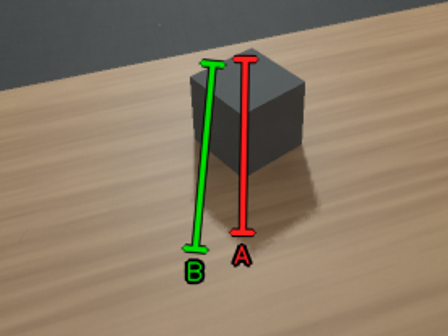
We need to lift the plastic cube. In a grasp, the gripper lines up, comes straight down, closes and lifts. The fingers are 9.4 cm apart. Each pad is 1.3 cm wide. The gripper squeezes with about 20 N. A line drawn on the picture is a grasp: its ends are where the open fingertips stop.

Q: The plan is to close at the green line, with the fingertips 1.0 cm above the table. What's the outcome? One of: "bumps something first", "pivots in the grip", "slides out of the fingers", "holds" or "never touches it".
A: slides out of the fingers
